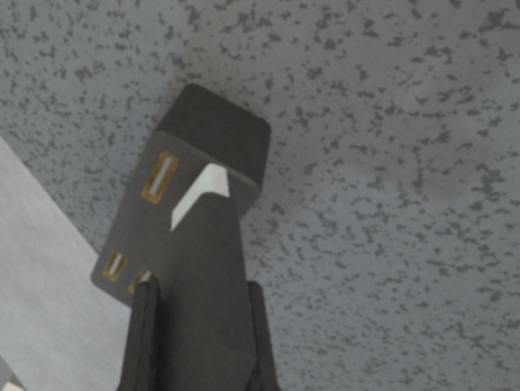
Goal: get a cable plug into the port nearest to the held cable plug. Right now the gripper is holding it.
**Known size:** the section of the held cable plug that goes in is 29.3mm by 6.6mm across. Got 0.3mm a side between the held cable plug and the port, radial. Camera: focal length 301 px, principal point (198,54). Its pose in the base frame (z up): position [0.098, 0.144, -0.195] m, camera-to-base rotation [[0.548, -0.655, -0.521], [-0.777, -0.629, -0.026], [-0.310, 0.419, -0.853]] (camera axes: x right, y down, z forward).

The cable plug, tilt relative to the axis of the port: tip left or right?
left
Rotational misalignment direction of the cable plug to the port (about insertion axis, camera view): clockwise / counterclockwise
clockwise
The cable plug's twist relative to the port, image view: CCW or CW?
CW
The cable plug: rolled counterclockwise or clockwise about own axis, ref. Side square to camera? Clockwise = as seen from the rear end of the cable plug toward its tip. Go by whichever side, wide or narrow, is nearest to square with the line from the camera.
clockwise
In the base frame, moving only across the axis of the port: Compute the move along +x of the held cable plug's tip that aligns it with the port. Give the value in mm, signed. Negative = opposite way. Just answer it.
-11.6
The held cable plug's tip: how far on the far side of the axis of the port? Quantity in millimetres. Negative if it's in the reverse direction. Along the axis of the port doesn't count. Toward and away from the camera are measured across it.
-7.9
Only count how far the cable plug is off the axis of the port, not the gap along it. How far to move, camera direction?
7.9 mm away from the camera.
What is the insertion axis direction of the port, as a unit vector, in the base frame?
[0.00, 0.00, -1.00]
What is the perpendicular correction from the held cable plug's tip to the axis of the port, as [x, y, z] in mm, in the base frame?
[-11.6, 11.6, 0.0]
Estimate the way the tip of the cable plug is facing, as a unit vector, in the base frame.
[-0.13, 0.29, -0.95]
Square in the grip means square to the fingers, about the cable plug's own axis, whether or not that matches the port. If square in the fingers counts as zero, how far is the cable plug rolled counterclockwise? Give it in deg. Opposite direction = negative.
-27
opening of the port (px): (159,178)
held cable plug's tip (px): (198,191)
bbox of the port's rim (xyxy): [142, 150, 178, 203]
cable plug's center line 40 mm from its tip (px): (197,350)
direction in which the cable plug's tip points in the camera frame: [0.00, -0.49, 0.87]
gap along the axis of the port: 3.2 mm
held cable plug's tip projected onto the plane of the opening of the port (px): (200,184)
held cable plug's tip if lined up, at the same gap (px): (155,185)
